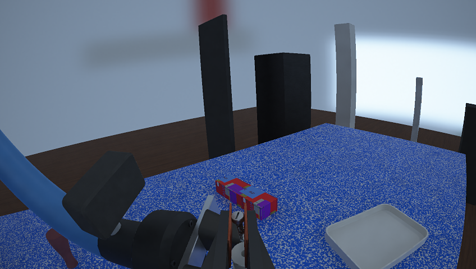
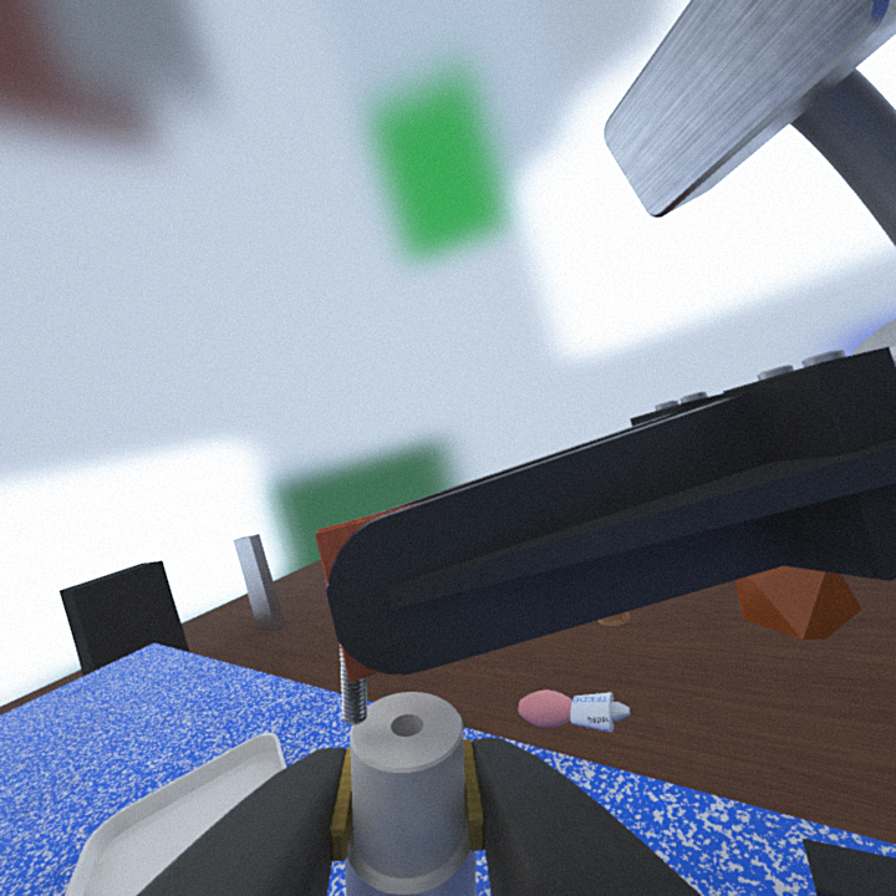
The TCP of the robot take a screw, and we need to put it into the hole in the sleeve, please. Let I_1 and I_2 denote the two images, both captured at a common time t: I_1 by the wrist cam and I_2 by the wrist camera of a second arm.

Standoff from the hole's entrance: 3 mm

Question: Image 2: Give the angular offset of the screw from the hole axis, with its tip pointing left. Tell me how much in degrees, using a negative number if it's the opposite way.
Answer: 0

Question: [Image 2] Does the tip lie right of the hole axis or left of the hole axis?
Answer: Left

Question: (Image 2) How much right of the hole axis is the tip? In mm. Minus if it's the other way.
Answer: -8
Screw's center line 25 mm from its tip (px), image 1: (237, 215)
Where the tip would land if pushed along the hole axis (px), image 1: (243, 242)

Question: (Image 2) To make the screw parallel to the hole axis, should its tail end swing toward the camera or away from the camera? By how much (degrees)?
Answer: 0 degrees

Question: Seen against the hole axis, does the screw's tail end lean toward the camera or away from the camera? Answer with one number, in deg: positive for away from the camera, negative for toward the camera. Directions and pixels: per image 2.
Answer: 0
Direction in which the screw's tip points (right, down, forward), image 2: [0.03, 1.00, 0.03]
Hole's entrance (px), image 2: (407, 725)
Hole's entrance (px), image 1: (245, 253)
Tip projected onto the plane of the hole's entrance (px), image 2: (356, 738)
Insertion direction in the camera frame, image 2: [0.03, 1.00, 0.03]
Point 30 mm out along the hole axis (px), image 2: (401, 547)
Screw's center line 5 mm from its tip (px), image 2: (354, 686)

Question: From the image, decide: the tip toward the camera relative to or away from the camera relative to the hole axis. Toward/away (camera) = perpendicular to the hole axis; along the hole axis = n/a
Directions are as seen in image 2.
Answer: Toward

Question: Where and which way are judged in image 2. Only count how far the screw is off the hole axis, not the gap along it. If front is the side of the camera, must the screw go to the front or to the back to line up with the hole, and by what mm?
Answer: To the back, 2 mm.
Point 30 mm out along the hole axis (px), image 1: (238, 225)
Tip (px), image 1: (243, 239)
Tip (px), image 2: (355, 717)
